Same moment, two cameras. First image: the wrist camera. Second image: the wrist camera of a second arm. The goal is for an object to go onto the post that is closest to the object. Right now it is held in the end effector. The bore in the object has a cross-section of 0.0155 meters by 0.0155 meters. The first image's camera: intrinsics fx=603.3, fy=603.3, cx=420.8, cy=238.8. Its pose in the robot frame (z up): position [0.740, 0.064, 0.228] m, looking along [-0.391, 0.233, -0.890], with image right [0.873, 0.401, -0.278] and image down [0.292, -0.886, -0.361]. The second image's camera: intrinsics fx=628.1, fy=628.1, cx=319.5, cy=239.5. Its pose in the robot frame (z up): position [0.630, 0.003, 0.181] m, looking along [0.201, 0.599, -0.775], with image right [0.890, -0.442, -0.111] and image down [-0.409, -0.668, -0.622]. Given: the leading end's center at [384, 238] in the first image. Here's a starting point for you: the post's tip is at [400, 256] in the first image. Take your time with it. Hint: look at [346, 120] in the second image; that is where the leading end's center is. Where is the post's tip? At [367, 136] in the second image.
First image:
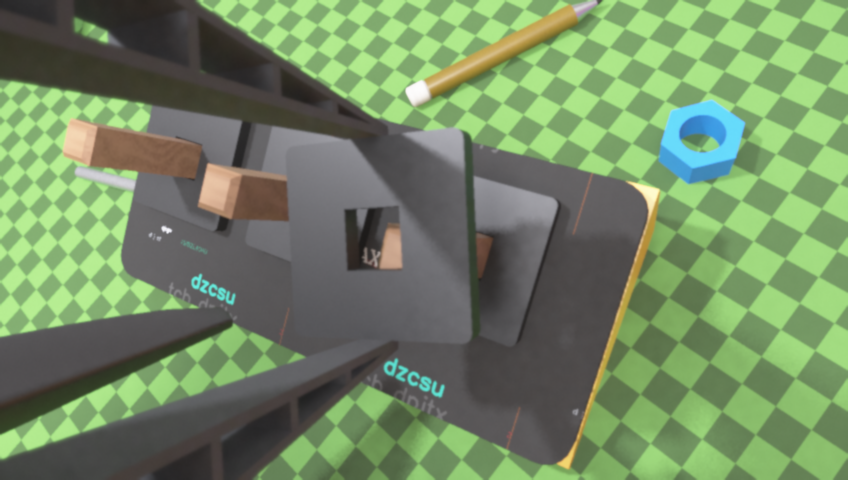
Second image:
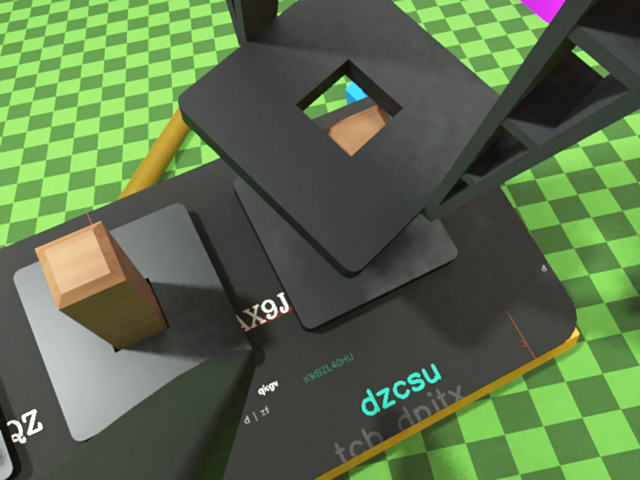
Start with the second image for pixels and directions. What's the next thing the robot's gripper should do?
Turn the object 18.8° clockwise, as seen from its rear end. Shift the object 5.3 mm right. Then guide it straight on.
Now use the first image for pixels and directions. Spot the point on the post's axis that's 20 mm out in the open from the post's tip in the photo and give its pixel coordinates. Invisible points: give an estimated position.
[361, 258]
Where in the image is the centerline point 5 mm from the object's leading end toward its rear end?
[374, 238]
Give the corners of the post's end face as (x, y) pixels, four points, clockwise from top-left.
[389, 232], [421, 243], [411, 280], [379, 268]
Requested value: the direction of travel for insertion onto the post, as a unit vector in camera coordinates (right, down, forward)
[0.41, 0.00, 0.91]
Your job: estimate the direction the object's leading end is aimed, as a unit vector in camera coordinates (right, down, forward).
[0.42, -0.04, 0.91]
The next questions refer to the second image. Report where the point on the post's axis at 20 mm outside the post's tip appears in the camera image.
[382, 85]
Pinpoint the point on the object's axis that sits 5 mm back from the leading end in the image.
[349, 109]
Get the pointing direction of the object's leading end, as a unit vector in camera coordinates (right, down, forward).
[-0.08, 0.28, 0.96]
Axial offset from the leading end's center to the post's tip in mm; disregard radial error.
3.8 mm
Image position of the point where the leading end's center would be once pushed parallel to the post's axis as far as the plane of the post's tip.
[344, 129]
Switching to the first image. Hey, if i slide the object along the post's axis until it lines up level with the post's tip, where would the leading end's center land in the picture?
[391, 238]
